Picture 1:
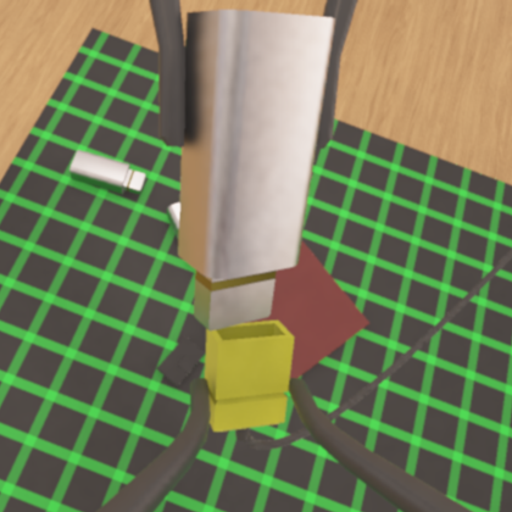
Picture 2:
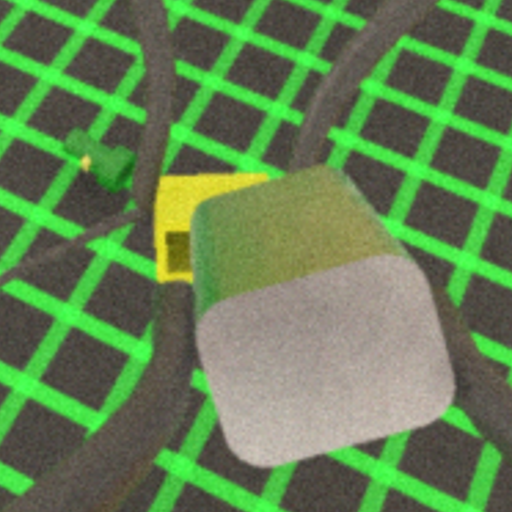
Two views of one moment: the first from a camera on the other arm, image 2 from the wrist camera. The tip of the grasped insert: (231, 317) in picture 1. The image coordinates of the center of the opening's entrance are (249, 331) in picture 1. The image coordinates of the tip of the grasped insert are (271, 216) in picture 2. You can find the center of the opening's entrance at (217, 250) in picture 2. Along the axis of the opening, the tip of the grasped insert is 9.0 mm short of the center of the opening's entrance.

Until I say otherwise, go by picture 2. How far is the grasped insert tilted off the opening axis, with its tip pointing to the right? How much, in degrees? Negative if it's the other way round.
-1
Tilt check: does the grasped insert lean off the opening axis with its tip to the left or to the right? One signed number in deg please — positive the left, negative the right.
1
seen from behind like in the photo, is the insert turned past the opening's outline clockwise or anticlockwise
anticlockwise
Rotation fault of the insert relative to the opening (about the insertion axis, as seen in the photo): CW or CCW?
CCW
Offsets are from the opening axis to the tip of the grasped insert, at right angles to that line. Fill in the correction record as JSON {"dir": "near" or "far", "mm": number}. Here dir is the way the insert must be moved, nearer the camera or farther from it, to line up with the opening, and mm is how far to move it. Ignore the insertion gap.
{"dir": "far", "mm": 7.7}
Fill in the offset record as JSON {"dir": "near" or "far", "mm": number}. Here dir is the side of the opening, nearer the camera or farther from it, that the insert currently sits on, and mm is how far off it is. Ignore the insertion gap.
{"dir": "near", "mm": 7.7}
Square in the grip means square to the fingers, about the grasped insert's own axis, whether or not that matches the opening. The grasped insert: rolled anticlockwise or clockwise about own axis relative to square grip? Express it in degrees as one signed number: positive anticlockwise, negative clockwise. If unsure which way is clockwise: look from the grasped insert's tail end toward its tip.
18
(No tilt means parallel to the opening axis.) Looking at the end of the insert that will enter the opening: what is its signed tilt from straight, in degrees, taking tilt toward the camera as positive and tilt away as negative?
-5°
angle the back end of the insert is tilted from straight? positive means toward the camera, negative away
+5°
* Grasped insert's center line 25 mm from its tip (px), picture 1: (241, 220)
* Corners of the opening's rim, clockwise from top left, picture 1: (214, 328), (274, 323), (285, 334), (222, 340)
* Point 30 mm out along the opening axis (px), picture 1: (258, 224)
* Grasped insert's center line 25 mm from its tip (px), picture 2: (287, 258)
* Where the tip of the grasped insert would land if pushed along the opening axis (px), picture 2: (267, 199)
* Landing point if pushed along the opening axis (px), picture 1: (229, 349)
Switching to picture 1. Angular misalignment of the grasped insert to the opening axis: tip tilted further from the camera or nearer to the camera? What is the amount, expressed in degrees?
5° further
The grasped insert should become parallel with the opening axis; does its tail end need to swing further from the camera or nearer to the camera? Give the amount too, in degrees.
5° further
